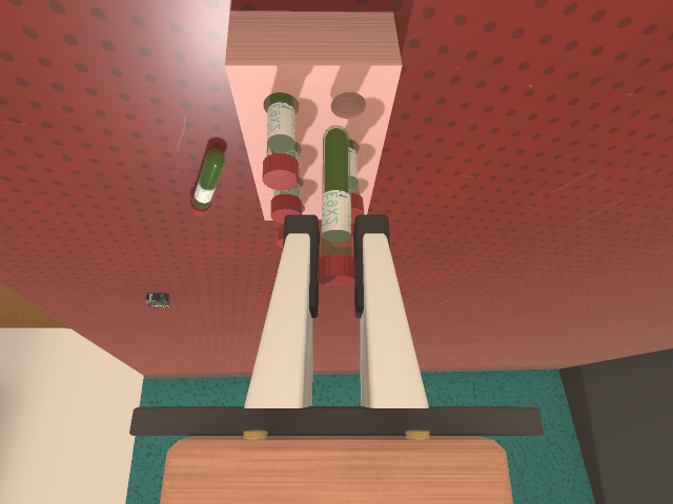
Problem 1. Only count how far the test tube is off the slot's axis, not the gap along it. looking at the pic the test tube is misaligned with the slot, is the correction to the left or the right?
to the right
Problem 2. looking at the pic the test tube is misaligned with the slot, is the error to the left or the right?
to the left
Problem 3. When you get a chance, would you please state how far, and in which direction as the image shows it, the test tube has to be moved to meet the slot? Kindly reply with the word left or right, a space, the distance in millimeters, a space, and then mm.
right 5 mm
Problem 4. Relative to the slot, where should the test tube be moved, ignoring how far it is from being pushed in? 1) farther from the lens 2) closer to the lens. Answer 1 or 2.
2
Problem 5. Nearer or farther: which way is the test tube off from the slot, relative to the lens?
Farther
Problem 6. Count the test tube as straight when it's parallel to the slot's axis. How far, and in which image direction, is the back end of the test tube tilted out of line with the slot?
3° to the left
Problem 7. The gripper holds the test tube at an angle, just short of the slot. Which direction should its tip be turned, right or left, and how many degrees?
Left, 3 degrees
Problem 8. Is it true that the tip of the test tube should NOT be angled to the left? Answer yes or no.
no
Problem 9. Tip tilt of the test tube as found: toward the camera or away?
As found, the tip is tilted 3° toward the camera.
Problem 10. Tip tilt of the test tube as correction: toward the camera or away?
As correction, the tip should be tilted 3° away from the camera.
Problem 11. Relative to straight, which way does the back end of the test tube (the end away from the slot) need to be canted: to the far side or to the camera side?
Camera side
